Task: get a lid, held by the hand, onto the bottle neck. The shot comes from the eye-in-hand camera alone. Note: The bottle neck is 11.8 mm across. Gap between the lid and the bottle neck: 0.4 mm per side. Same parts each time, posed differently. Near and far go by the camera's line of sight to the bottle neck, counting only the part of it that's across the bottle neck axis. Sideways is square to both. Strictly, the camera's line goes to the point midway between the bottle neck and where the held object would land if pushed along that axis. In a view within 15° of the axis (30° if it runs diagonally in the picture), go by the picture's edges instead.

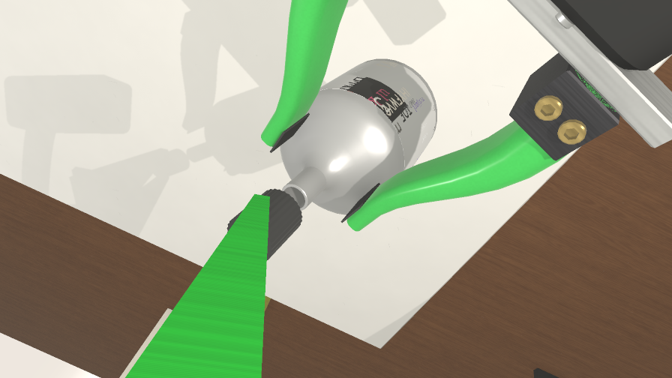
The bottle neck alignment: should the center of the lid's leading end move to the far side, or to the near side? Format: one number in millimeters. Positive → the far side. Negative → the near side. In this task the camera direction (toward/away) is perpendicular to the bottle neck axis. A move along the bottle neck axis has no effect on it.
0

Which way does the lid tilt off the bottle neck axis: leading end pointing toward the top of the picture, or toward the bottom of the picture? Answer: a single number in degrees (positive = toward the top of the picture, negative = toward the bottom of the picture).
0
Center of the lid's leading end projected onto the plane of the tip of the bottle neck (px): [294, 197]

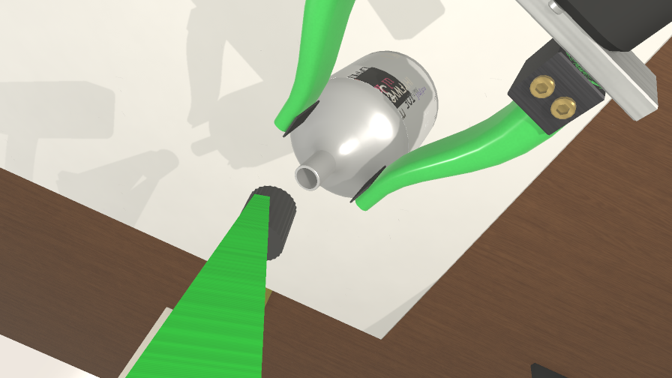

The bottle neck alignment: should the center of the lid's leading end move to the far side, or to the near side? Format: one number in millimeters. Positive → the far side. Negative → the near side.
-1

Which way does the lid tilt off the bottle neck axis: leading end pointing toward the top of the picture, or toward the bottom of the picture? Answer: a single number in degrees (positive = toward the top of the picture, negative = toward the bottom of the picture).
16
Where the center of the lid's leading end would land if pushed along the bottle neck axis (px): [303, 177]

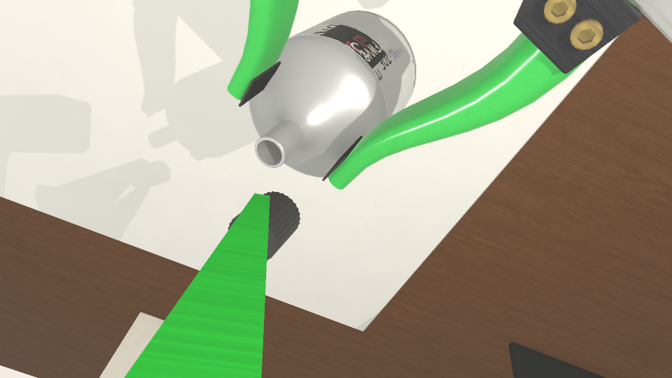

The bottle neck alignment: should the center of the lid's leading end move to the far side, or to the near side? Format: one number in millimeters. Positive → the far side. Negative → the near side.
-17
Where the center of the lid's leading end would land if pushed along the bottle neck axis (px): [280, 211]

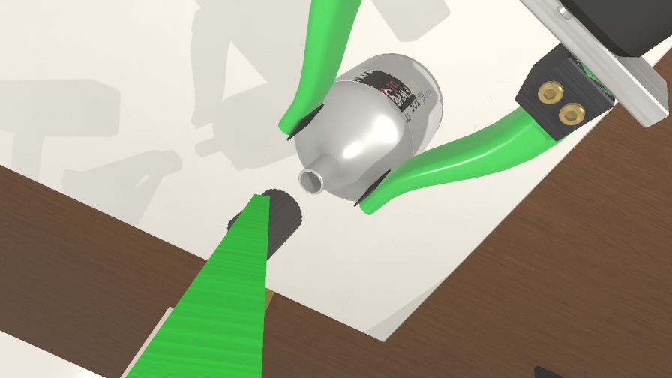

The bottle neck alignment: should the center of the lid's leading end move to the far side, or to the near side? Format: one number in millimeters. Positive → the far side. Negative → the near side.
0

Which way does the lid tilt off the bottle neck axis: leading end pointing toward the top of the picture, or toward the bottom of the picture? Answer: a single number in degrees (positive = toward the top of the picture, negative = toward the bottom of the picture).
0
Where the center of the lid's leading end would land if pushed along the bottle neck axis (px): [310, 182]

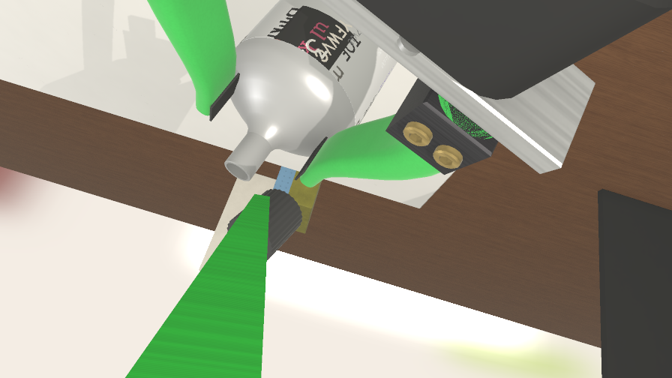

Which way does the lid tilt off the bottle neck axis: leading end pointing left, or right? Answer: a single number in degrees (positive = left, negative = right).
-12
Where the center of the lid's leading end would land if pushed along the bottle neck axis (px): [290, 196]

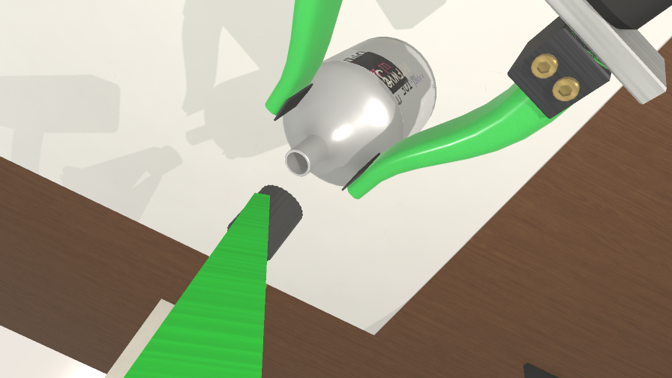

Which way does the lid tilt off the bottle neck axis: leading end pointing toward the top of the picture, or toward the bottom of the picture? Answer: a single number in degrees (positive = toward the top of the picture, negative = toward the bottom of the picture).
7
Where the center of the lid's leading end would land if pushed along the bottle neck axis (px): [308, 179]

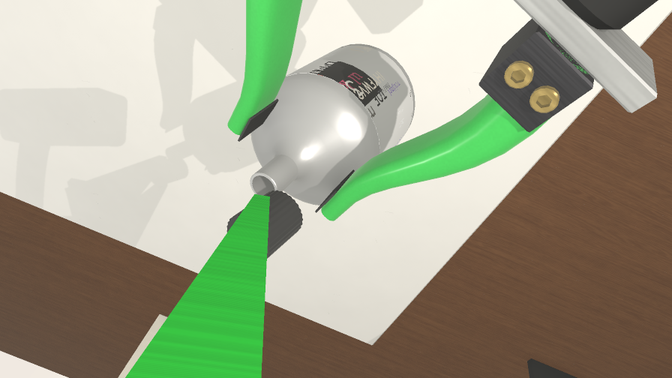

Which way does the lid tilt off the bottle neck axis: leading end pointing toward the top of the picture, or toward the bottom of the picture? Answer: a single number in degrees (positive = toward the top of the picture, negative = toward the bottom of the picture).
-6
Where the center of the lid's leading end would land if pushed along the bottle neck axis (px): [283, 210]
